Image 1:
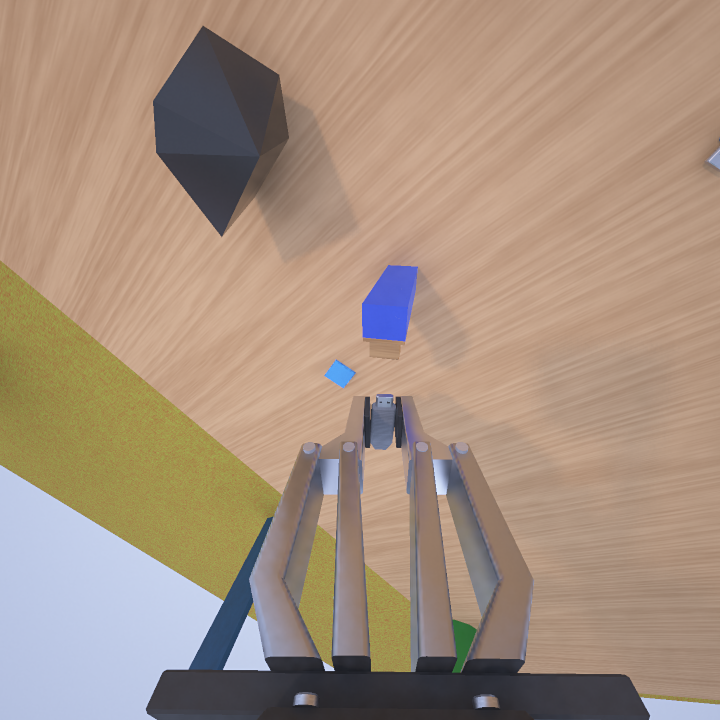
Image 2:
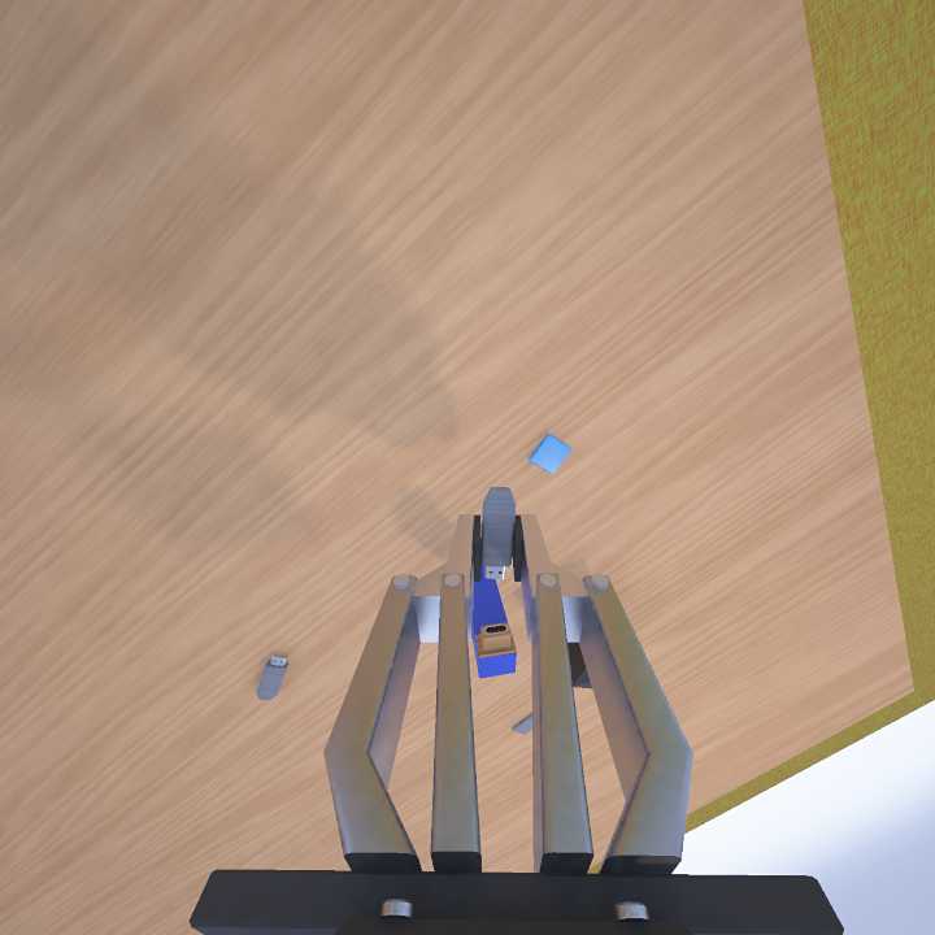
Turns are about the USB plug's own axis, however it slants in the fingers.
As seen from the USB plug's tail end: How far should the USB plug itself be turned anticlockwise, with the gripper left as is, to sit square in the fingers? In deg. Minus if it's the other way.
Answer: 0
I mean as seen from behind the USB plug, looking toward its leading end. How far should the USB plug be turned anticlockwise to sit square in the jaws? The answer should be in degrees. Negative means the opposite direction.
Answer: 0
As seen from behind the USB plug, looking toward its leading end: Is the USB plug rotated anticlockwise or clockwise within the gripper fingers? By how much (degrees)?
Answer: 0 degrees
